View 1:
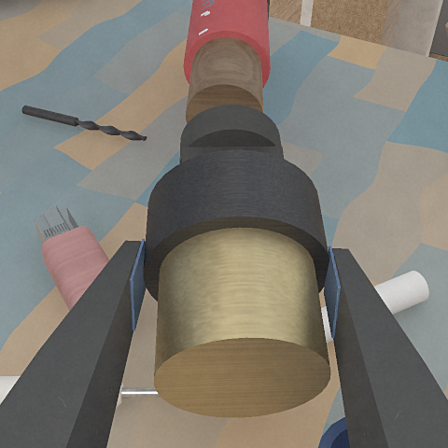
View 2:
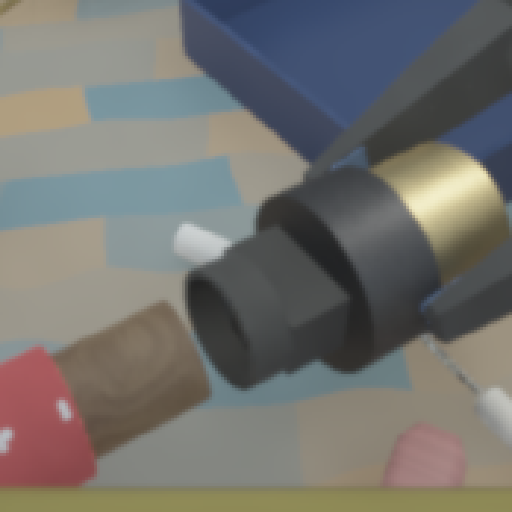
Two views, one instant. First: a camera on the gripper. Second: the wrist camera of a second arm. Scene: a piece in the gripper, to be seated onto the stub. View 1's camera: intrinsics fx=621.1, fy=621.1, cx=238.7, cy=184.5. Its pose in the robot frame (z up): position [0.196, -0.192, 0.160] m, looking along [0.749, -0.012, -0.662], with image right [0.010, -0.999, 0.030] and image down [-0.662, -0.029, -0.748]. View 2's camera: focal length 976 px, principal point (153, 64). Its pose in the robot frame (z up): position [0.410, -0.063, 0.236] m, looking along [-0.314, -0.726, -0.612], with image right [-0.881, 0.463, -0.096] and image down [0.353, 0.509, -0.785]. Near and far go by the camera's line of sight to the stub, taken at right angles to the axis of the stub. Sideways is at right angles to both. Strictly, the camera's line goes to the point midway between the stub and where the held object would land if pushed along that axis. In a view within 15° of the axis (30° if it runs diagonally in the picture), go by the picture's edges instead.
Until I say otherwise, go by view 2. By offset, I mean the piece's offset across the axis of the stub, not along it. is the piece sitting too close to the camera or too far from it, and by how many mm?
too far from the camera, 2.9 mm
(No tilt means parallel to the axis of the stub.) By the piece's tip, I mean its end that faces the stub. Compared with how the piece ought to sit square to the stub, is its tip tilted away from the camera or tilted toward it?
Toward it
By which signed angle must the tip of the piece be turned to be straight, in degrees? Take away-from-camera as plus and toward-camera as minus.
+6.5°
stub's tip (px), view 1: (224, 117)
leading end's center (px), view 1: (230, 142)
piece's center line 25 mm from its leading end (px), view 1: (233, 204)
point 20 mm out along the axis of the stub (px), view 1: (222, 157)
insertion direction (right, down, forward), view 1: [0.01, -0.66, 0.75]
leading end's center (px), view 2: (217, 330)
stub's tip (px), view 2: (184, 349)
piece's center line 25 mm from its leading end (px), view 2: (301, 287)
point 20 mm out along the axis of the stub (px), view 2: (257, 312)
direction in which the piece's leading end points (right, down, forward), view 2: [-0.86, 0.30, -0.41]
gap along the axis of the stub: 9.9 mm
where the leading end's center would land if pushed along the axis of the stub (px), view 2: (180, 348)
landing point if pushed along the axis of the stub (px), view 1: (231, 123)
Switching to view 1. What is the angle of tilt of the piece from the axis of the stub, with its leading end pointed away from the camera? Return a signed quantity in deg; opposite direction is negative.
-5.5
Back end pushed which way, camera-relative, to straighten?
Toward the camera.
